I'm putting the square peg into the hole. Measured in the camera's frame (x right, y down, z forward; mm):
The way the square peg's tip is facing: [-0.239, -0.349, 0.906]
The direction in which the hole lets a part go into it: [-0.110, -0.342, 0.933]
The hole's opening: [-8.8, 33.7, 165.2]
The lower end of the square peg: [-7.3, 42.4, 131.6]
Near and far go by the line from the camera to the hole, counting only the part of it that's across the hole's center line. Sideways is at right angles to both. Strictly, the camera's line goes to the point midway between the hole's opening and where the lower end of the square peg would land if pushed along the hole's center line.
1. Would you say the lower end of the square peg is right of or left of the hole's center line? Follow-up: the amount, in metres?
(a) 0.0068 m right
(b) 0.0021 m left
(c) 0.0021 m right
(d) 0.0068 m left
b
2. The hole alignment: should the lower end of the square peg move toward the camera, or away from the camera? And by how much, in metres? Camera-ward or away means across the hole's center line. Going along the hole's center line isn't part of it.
Away, 0.0035 m
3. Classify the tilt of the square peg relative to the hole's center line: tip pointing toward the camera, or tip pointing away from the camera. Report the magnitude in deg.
Toward, 1°
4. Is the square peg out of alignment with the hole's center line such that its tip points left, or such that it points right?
Left
